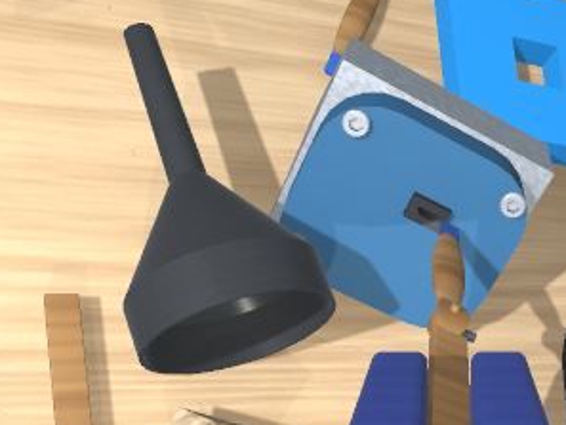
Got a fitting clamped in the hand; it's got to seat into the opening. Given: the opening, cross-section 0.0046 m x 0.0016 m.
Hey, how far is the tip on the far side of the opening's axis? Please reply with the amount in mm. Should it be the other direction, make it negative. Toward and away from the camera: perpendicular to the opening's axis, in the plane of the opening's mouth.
2.2
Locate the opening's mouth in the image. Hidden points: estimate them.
(427, 214)
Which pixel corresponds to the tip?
(448, 226)
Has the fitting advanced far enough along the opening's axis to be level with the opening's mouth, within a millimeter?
yes
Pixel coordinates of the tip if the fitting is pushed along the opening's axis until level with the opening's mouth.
(448, 226)
